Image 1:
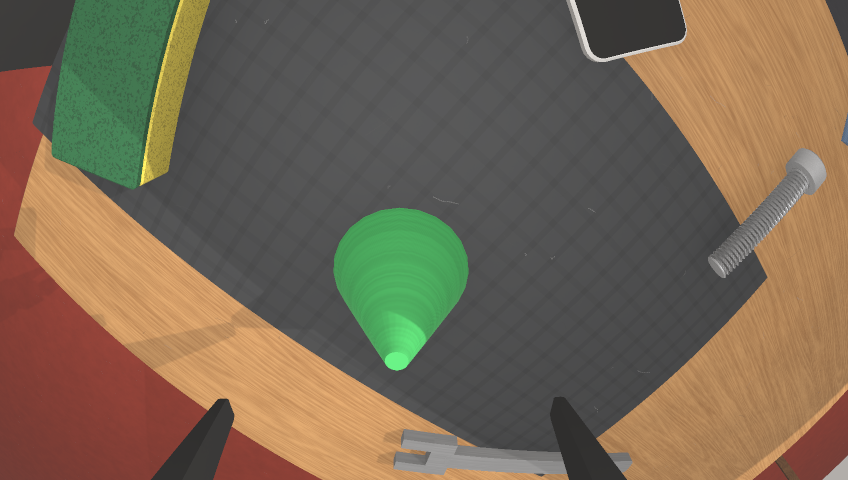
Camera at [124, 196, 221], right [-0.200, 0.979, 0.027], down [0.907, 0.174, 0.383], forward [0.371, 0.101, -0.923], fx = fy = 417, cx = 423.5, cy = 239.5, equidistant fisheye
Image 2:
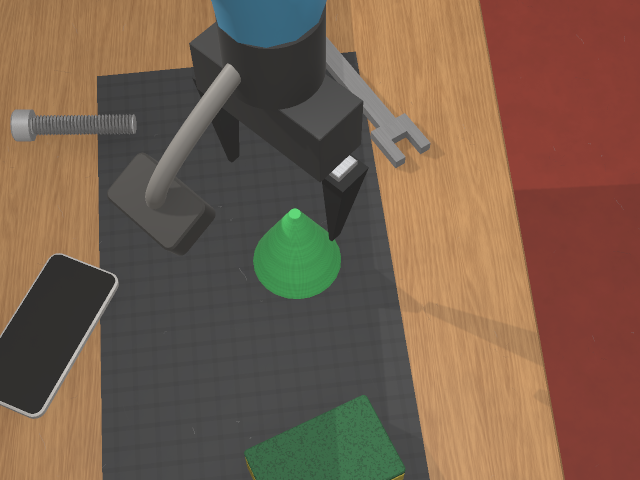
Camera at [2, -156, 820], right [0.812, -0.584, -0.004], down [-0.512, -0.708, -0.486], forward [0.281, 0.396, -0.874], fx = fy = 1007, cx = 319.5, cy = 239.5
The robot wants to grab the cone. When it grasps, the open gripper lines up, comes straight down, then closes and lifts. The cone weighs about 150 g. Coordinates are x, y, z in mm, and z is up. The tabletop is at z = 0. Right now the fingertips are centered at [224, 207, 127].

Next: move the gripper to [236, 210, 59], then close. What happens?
It's held firmly, and lifts cleanly.

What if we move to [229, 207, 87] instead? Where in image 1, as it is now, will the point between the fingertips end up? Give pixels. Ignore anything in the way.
[389, 352]

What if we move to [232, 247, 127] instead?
[499, 442]

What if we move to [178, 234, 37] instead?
[469, 208]

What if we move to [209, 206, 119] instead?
[393, 364]

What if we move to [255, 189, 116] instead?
[331, 440]

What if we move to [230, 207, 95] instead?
[388, 367]
